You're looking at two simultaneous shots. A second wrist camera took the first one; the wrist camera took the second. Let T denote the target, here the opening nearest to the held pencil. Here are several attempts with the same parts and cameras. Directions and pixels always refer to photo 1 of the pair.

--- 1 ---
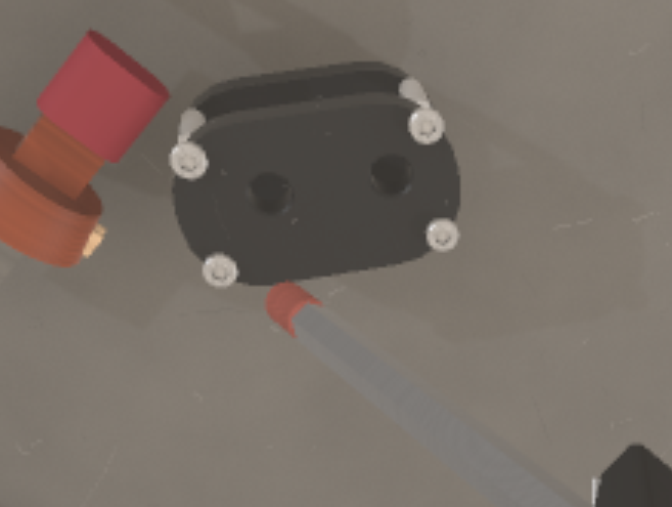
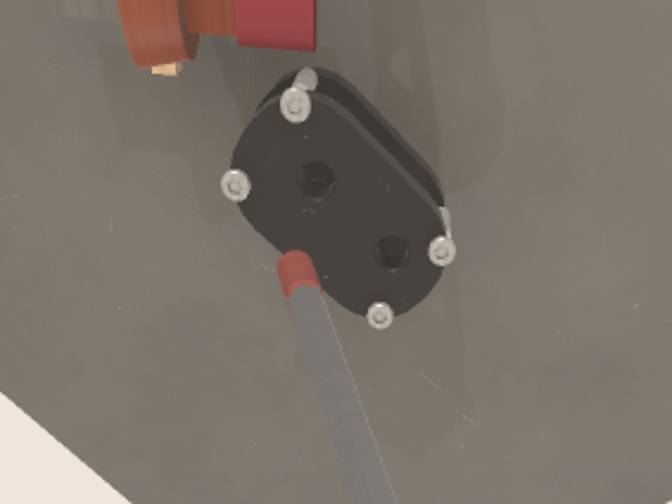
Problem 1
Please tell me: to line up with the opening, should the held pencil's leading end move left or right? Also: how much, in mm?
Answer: Left, 1.3 mm
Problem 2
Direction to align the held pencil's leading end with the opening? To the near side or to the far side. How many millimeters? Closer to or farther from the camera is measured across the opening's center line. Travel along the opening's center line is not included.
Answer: Near side, 1.0 mm

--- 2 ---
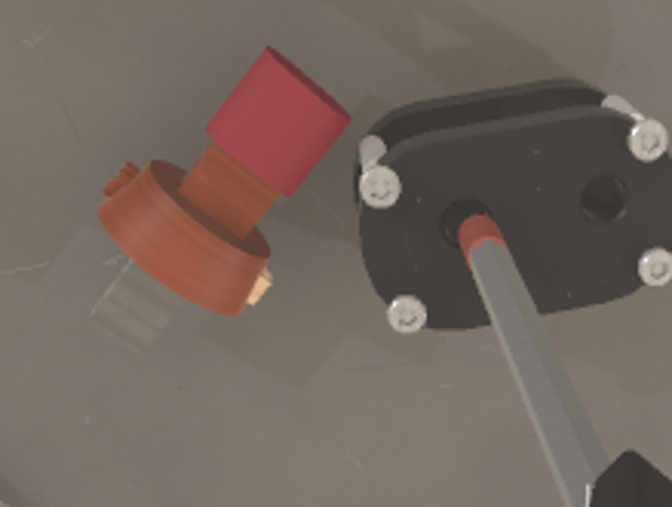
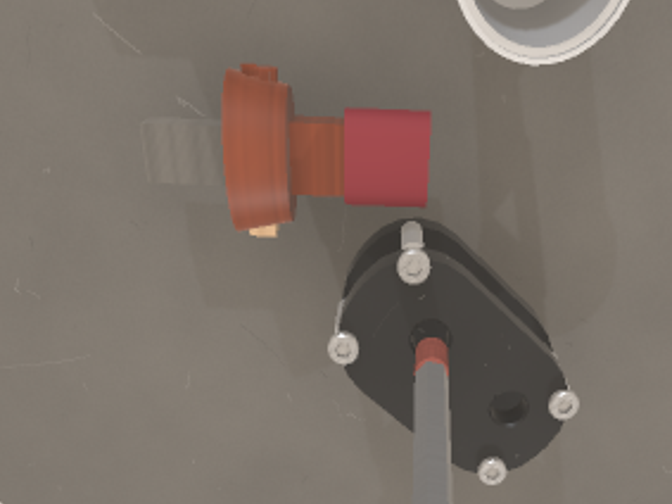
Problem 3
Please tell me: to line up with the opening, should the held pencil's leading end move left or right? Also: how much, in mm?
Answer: Left, 1.2 mm
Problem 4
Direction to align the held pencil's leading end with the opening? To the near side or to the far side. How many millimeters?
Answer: Near side, 1.8 mm
